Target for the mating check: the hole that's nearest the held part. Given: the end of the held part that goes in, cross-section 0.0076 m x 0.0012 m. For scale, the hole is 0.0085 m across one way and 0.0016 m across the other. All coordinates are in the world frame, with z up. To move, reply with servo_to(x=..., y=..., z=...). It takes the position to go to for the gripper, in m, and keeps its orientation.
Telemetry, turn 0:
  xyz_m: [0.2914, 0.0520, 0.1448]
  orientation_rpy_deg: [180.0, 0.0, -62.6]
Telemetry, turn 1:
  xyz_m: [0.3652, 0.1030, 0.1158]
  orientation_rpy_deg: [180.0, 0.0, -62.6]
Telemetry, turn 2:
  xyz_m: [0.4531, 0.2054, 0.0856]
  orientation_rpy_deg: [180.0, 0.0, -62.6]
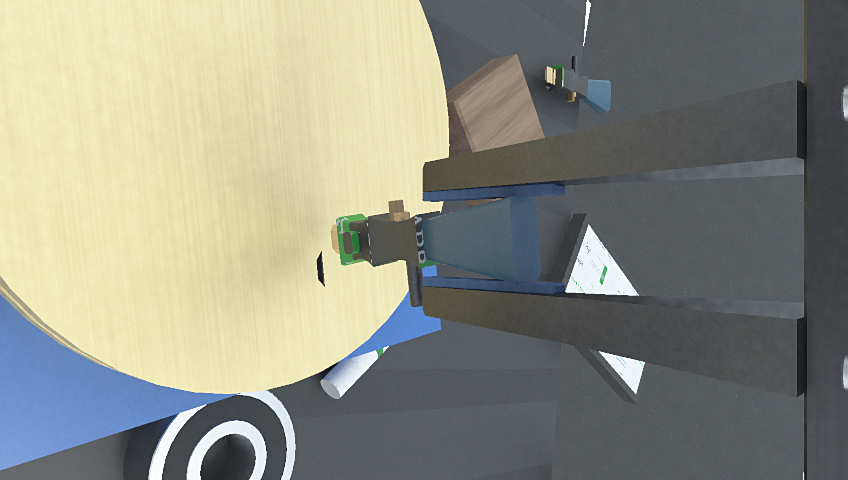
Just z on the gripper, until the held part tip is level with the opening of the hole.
servo_to(x=0.4531, y=0.2054, z=0.0798)

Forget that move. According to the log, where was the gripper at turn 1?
[0.3652, 0.1030, 0.1158]
